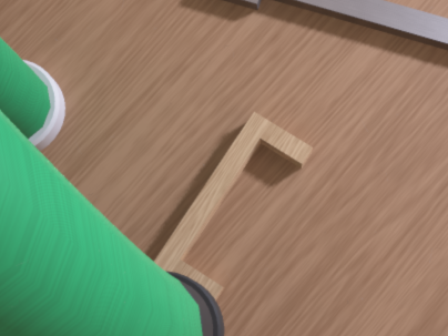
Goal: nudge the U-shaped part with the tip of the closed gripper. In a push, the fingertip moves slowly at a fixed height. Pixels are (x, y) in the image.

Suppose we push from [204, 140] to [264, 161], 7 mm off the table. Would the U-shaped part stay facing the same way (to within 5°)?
No.
